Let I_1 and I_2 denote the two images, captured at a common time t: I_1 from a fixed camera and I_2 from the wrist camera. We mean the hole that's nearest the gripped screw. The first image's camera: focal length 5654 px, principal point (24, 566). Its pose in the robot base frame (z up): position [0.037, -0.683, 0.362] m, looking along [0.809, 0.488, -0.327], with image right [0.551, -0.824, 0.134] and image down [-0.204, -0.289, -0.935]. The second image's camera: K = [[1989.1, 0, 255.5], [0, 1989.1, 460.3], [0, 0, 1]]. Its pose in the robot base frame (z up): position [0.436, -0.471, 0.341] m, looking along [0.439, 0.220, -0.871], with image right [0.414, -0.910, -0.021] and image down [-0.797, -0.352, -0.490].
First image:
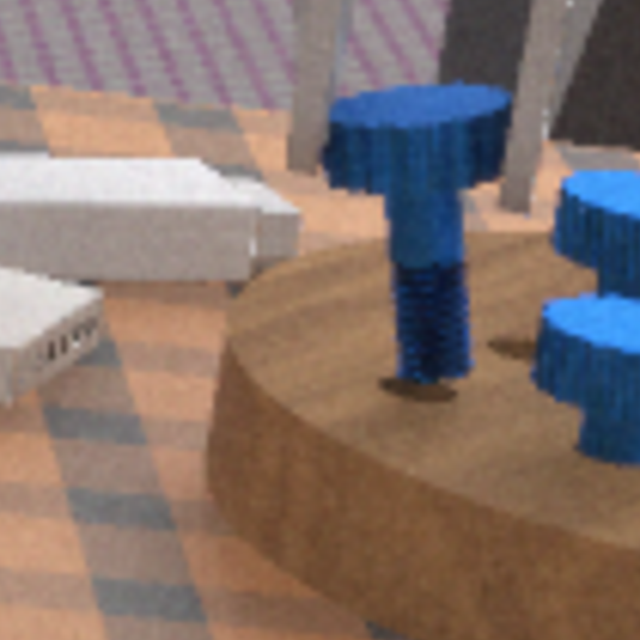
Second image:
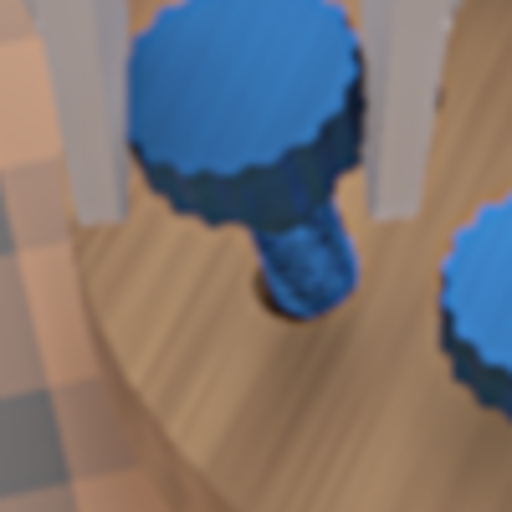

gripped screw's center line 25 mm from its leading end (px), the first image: (417, 132)
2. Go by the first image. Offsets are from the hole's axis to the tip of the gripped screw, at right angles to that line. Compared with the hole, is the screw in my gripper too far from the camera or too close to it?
It's too close to the camera.
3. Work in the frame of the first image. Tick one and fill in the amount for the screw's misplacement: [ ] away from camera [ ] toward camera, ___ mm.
Toward camera, 1.4 mm
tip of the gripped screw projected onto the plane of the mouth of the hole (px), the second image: (316, 295)
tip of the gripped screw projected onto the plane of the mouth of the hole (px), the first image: (432, 395)
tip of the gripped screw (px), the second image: (316, 279)
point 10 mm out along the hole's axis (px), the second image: (298, 215)
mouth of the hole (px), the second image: (298, 283)
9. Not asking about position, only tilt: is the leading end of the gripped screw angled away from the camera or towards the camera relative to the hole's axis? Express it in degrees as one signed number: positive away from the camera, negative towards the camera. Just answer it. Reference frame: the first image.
-1
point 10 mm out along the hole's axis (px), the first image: (433, 295)
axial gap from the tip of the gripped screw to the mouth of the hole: 2.4 mm
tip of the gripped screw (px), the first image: (435, 373)
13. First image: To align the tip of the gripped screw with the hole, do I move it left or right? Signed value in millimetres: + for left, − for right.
1.5
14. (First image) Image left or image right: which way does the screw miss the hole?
Image right
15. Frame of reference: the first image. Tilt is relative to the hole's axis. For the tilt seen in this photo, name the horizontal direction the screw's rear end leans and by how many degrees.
Left, 13°
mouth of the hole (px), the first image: (417, 389)
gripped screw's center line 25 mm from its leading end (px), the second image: (243, 95)
